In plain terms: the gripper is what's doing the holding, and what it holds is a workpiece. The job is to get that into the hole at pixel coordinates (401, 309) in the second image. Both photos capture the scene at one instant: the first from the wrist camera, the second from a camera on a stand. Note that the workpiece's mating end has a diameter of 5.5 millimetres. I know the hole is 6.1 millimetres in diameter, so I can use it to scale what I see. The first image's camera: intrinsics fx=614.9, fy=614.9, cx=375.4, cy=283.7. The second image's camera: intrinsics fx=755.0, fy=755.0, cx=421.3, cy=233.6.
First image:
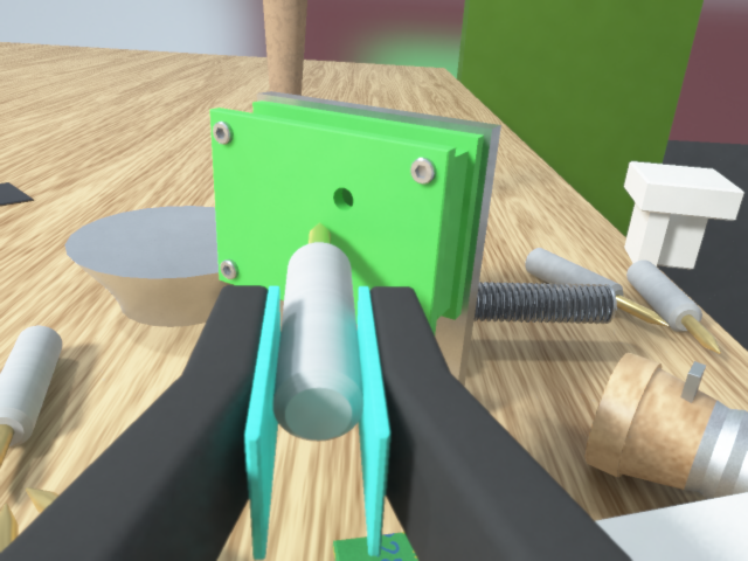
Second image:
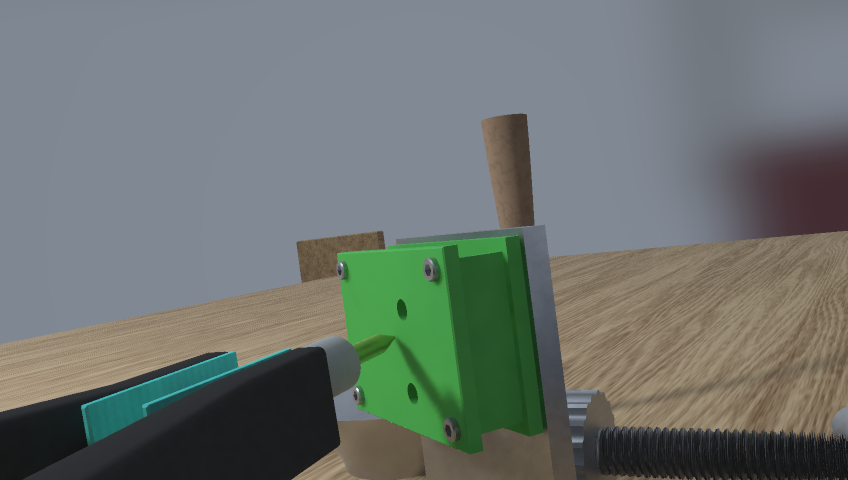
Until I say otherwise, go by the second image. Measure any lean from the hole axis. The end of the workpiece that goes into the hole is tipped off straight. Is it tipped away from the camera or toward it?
away

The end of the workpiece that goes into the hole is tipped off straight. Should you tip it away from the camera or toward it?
toward

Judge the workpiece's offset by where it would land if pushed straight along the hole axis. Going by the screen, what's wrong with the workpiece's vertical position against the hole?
It's low

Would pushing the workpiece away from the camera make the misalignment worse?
Yes

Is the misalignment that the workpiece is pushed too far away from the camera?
Yes

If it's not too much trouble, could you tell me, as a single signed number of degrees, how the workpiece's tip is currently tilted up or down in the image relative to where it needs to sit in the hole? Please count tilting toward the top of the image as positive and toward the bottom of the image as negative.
+7°

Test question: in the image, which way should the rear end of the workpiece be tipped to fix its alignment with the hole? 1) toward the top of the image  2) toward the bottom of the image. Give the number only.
1

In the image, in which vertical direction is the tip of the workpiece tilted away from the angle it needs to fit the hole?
Up
